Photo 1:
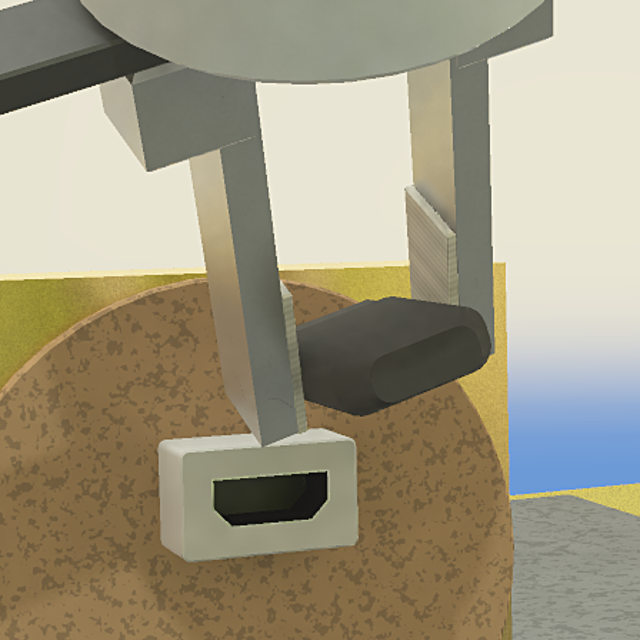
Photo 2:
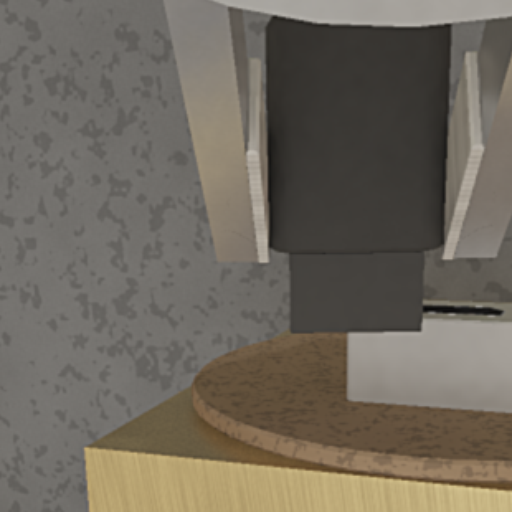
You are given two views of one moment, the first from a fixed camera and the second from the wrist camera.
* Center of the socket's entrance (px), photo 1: x=271, y=499
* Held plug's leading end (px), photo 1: x=321, y=340
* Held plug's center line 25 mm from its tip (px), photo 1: x=370, y=351
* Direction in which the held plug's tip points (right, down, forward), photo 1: [-0.44, -0.06, 0.90]
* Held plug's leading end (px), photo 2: x=354, y=328
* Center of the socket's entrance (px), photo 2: x=445, y=309
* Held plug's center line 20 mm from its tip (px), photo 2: x=355, y=198
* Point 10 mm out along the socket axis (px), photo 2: x=447, y=253
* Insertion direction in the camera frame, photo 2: [0.02, 0.95, 0.31]
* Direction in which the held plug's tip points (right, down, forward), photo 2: [0.02, 0.95, 0.31]
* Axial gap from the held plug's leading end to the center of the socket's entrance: 1.4 mm
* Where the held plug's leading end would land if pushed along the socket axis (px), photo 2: x=354, y=336
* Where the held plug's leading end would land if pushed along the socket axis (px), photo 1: x=319, y=340
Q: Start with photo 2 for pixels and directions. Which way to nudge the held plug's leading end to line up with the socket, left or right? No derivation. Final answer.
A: Right
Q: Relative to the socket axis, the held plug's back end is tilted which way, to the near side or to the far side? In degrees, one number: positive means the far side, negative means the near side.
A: 0.0
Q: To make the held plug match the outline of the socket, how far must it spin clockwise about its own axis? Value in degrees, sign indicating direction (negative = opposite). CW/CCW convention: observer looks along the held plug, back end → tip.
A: 17.6
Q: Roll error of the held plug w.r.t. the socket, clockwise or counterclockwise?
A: Counterclockwise
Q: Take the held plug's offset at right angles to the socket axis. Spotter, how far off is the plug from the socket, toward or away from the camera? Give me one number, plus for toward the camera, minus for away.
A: +24.8 mm
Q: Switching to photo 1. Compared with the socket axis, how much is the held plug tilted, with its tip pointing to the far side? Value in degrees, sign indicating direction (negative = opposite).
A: 0.0
